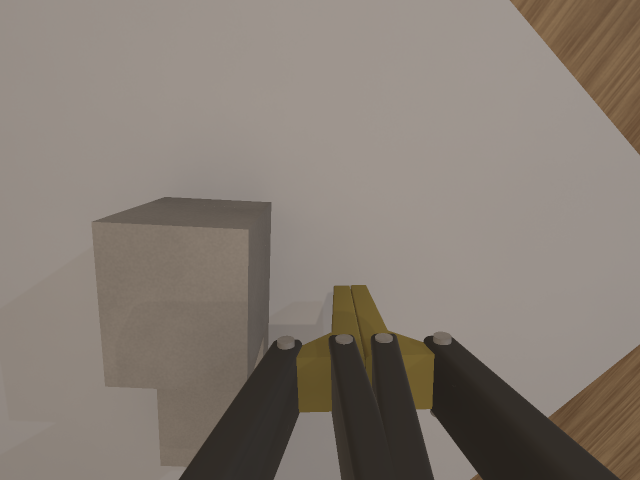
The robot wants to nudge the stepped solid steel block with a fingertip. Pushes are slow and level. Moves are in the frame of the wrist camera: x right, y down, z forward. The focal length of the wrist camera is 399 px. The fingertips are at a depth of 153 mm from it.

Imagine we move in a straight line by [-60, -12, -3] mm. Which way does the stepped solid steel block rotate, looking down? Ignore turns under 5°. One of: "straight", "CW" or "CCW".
CCW
